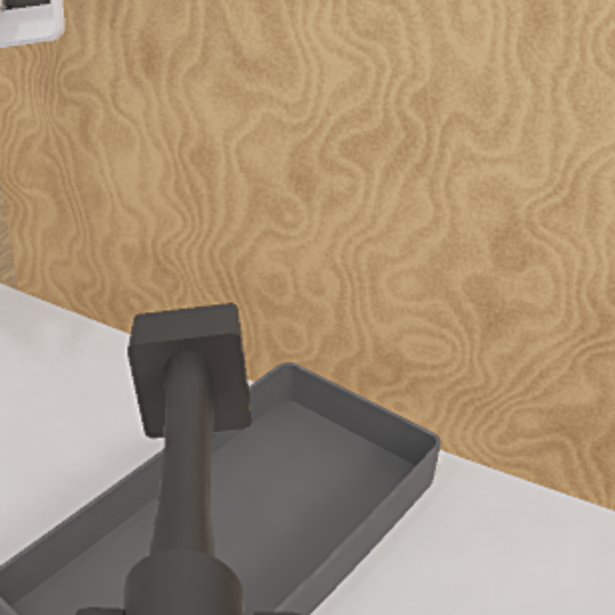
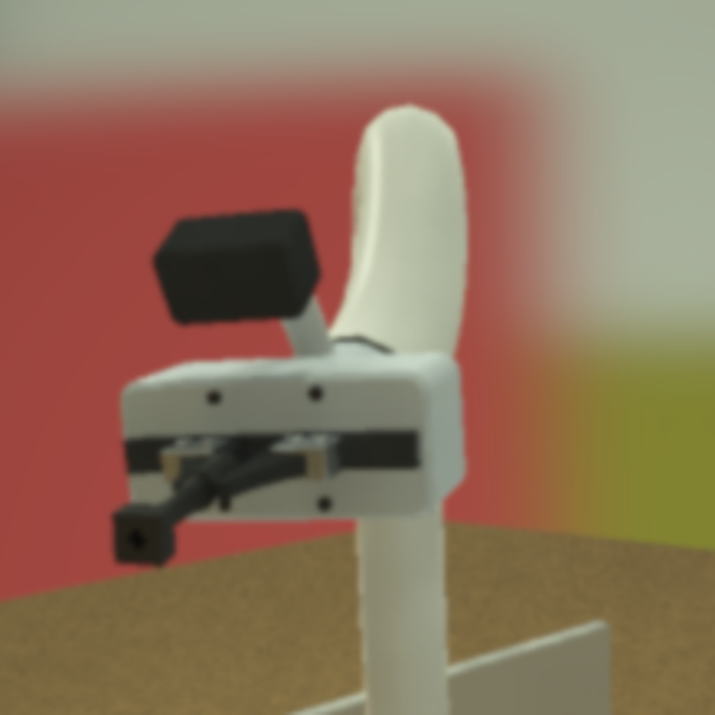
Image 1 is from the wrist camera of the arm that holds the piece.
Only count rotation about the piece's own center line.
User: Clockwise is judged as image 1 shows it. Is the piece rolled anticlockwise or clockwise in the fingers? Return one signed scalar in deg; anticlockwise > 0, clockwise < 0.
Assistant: 6
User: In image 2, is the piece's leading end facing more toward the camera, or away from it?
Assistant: toward
